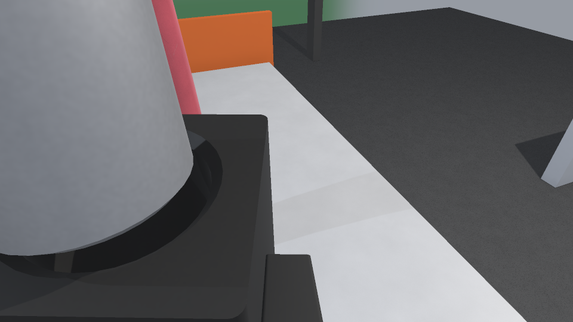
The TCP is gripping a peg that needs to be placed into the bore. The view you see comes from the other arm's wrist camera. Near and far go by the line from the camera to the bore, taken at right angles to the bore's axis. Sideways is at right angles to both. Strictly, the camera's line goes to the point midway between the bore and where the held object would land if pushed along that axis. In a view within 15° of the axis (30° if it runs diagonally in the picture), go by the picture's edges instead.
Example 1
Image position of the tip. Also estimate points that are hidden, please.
(98, 188)
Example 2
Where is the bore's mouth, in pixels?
(115, 182)
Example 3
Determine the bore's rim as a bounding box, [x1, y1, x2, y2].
[4, 130, 209, 262]
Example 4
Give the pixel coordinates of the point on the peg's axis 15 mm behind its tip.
(51, 89)
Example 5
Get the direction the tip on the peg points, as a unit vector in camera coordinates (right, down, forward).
[0.08, 0.84, 0.54]
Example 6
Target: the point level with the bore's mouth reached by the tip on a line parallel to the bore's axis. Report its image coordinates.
(102, 196)
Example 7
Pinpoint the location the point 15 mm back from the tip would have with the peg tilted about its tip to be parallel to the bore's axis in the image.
(52, 94)
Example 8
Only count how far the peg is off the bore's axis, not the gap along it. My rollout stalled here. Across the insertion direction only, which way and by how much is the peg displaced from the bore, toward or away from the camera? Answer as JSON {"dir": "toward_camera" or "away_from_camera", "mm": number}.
{"dir": "toward_camera", "mm": 2.0}
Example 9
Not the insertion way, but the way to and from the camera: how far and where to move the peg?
2.0 mm farther from the camera
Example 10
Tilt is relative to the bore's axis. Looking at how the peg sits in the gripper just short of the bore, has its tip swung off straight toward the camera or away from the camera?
Its tip has swung 7° toward the camera.
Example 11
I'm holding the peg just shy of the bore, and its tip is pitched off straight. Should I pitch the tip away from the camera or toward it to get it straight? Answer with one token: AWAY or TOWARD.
AWAY
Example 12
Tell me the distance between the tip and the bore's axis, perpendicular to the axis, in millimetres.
3.1
